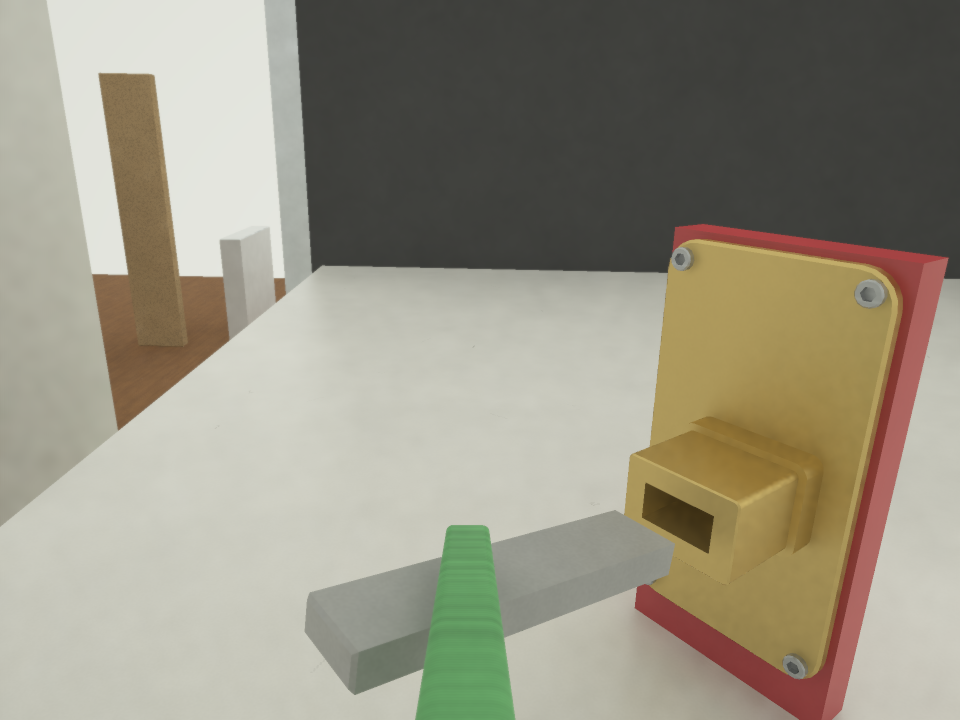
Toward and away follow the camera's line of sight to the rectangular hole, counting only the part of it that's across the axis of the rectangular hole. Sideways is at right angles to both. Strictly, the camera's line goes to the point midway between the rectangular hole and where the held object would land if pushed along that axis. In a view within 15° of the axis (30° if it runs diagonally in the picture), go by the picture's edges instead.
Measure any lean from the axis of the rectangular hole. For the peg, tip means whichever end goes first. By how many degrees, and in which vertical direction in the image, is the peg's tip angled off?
6° down
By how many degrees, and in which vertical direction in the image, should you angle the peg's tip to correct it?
6° up
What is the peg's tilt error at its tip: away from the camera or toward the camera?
The tip is off by 5° away from the camera.
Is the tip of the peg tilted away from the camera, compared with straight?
Yes
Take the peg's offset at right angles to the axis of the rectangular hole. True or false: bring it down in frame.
False
